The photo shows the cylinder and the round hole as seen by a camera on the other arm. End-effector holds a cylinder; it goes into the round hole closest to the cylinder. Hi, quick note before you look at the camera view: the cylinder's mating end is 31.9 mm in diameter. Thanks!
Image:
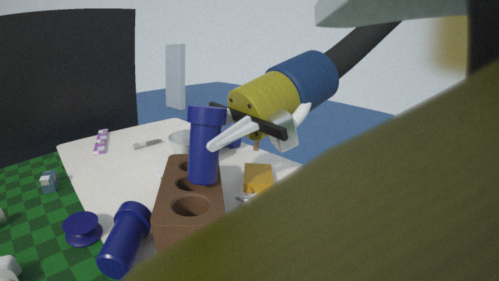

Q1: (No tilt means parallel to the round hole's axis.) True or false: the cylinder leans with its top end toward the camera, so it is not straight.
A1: False
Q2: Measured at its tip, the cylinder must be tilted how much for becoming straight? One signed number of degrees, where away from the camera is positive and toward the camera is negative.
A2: +9.7°
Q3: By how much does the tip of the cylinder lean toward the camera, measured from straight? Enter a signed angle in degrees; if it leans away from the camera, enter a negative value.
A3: 9.7°
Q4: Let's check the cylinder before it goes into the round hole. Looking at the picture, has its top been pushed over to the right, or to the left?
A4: Right
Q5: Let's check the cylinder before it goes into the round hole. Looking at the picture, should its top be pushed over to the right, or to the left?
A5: Left
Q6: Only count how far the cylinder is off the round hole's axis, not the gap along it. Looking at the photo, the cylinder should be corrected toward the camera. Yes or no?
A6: No
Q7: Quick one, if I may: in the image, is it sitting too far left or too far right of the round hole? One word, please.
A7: right
